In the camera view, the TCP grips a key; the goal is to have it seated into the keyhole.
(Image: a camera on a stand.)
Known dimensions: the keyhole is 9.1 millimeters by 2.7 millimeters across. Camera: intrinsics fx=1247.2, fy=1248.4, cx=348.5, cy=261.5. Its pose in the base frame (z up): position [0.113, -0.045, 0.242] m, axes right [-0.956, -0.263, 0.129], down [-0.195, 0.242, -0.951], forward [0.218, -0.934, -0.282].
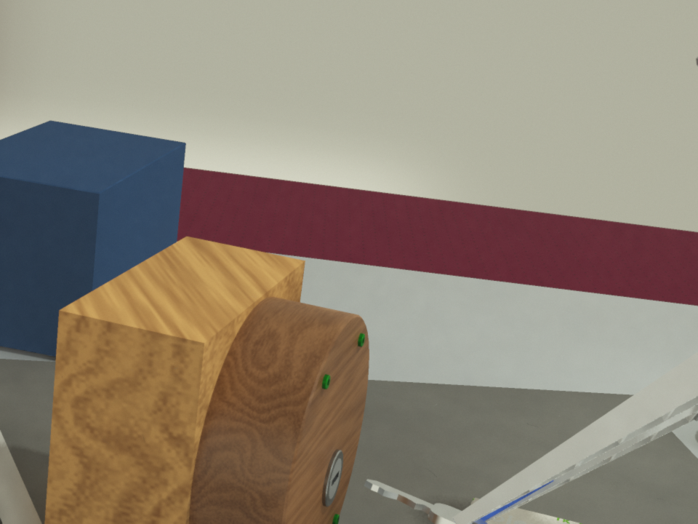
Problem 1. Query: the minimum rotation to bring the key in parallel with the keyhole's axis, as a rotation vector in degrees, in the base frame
[0, 9, 3]
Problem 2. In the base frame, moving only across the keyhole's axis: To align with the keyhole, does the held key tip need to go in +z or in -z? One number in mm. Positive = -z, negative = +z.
-2.9
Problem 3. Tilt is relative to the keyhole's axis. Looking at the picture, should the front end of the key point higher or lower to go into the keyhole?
lower
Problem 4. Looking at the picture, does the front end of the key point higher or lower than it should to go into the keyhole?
higher
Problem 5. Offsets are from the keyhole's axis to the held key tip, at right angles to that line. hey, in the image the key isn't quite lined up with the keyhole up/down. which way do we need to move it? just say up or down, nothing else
down
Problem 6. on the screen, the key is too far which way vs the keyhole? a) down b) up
b
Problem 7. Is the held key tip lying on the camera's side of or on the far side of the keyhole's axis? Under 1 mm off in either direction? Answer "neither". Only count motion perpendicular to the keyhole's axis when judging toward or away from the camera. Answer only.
far side
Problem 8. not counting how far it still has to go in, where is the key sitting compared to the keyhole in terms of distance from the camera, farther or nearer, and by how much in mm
farther, 9.0 mm
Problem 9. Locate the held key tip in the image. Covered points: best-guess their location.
[365, 482]
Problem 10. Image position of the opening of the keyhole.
[335, 478]
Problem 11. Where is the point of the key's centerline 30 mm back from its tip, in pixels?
[443, 515]
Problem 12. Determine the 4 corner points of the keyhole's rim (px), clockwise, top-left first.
[339, 470], [338, 476], [331, 487], [332, 480]
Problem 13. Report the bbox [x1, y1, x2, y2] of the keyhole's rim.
[331, 470, 339, 487]
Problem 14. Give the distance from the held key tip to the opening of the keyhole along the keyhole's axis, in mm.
9.5 mm
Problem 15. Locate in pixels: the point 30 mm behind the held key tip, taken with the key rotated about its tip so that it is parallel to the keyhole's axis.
[447, 502]
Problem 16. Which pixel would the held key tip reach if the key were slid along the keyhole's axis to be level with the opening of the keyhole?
[340, 476]
